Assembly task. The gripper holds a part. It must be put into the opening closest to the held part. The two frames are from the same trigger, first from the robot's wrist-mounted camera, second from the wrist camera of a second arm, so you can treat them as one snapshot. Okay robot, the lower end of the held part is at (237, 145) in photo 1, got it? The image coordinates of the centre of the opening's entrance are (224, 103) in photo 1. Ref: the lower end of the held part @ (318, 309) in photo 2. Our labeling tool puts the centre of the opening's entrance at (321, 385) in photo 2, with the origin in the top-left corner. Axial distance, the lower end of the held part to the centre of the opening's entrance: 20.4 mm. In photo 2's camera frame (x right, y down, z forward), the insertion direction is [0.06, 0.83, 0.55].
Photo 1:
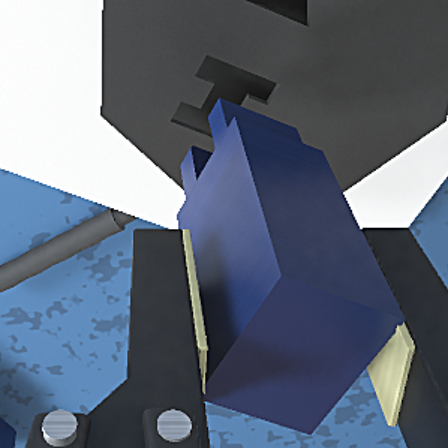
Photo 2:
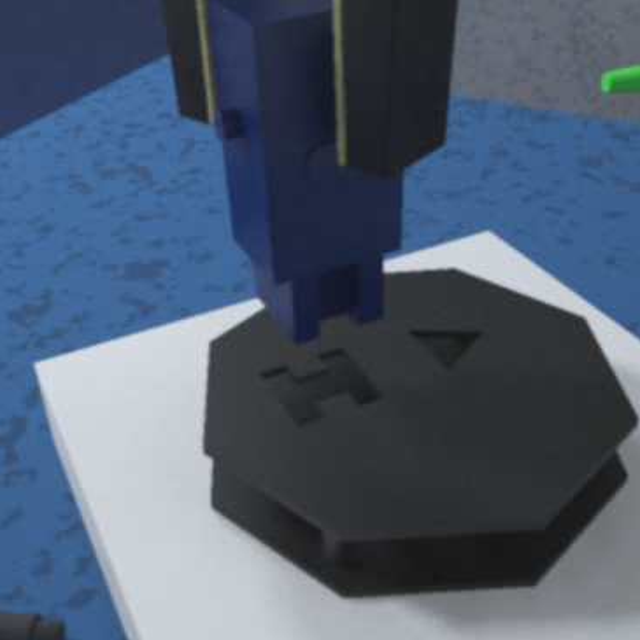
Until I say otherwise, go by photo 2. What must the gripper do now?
It's lined up and straight, so slide it straight in.

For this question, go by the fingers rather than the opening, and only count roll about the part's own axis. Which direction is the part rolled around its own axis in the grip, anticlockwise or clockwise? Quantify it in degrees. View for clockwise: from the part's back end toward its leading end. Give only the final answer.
24.1° clockwise
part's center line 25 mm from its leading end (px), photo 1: (254, 208)
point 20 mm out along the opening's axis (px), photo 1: (235, 143)
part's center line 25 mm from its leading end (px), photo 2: (313, 204)
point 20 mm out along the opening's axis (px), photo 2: (317, 310)
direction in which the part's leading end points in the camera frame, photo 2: [0.06, 0.83, 0.55]
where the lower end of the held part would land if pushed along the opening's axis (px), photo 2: (322, 385)
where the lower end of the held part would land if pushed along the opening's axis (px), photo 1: (225, 103)
